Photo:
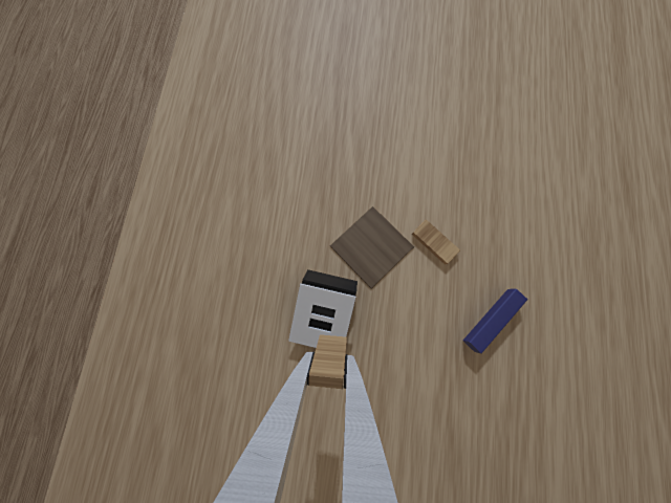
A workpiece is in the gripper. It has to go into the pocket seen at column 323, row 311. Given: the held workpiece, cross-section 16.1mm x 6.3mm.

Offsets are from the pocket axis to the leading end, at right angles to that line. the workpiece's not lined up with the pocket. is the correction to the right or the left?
to the left
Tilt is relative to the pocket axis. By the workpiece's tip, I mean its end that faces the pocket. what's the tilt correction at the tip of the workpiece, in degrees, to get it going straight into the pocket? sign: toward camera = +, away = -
-2°
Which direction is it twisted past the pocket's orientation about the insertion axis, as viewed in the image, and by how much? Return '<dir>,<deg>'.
counterclockwise,9
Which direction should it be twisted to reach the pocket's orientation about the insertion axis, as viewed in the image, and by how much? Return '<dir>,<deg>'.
clockwise,9
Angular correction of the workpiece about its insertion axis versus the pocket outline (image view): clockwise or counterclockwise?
clockwise
